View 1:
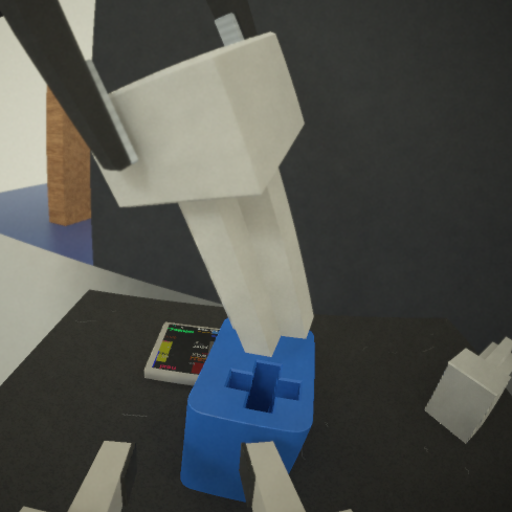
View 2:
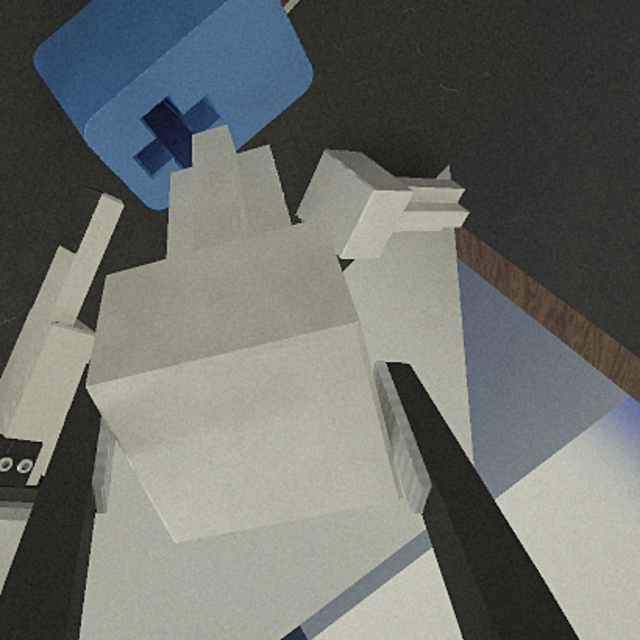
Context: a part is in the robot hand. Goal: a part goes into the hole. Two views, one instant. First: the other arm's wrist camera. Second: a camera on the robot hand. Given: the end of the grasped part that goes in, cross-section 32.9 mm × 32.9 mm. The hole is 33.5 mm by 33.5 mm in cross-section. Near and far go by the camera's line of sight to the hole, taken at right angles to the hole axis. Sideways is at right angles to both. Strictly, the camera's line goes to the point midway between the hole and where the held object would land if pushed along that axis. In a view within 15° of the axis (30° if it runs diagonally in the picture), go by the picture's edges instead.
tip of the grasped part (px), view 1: [273, 325]
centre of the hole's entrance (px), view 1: [264, 384]
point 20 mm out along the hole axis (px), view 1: [272, 350]
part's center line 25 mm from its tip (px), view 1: [259, 282]
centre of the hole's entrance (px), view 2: [179, 137]
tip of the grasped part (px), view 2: [224, 172]
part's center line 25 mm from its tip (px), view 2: [228, 212]
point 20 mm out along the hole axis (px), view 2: [205, 164]
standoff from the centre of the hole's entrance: 31.0 mm
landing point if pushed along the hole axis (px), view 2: [183, 129]
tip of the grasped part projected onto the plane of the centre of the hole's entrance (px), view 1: [261, 379]
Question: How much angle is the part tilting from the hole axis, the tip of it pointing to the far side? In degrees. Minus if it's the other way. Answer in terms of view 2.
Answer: 21
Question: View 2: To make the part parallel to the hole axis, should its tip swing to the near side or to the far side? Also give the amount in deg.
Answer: 21° to the near side
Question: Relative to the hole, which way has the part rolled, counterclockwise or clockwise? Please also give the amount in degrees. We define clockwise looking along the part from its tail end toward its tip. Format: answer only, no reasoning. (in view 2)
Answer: 15° clockwise
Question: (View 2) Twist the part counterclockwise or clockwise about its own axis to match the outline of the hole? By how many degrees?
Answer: 15° counterclockwise
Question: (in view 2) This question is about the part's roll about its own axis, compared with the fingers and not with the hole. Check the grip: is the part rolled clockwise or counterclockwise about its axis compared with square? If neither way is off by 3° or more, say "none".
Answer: counterclockwise
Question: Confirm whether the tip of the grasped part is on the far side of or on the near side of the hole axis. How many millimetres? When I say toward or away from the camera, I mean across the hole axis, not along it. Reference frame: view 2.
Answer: 1.7 mm to the near side
